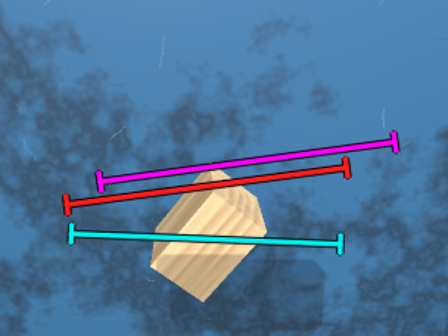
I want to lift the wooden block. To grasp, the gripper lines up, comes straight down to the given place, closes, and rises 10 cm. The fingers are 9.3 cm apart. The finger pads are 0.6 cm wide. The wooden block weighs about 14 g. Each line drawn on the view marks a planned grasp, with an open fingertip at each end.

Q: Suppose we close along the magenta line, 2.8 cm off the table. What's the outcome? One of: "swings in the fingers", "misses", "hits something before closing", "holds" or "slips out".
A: misses
